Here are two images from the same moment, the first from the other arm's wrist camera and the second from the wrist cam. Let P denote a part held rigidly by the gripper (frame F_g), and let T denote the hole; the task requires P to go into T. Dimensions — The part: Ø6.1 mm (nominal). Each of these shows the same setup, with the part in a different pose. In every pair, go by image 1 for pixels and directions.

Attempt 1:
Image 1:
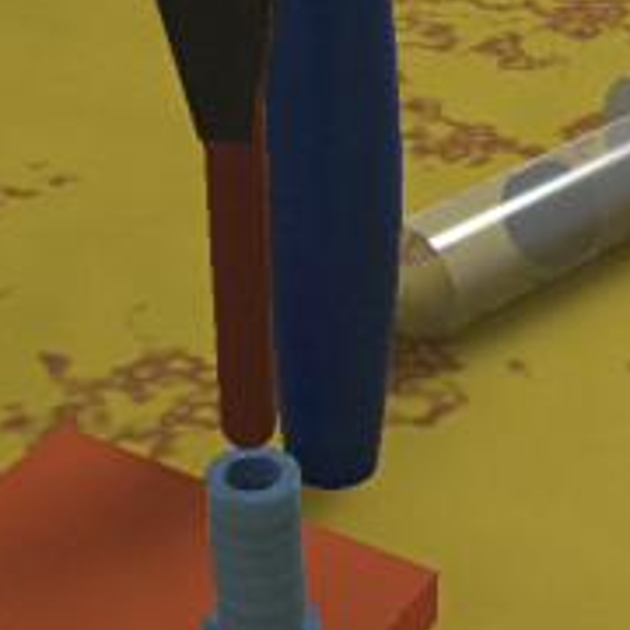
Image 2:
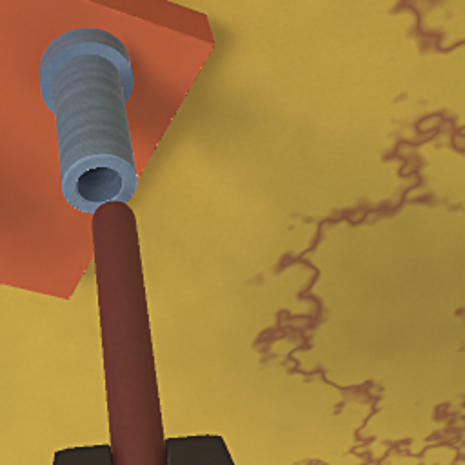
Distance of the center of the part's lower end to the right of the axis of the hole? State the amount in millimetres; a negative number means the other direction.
0
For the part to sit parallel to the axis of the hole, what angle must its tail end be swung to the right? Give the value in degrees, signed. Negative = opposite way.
0
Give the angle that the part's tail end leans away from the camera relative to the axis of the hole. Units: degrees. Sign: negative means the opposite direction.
1
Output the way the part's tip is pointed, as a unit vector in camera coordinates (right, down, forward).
[-0.08, 0.77, 0.63]

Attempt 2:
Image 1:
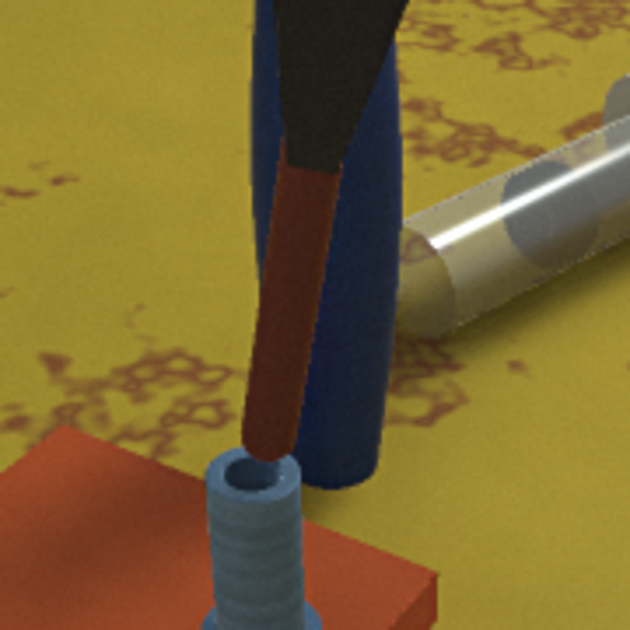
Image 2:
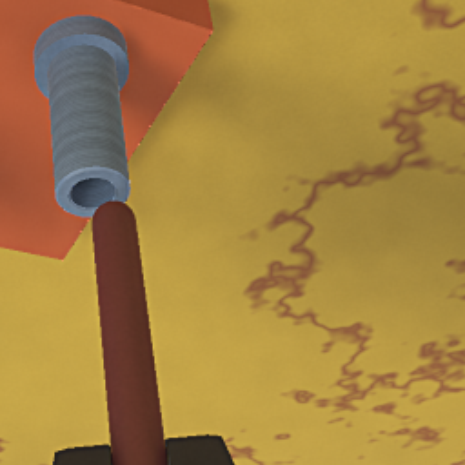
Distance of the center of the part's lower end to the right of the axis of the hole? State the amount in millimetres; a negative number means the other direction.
1
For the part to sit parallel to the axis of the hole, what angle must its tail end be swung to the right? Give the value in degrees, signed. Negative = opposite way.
-9
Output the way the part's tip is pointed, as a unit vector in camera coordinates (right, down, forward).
[-0.23, 0.74, 0.63]
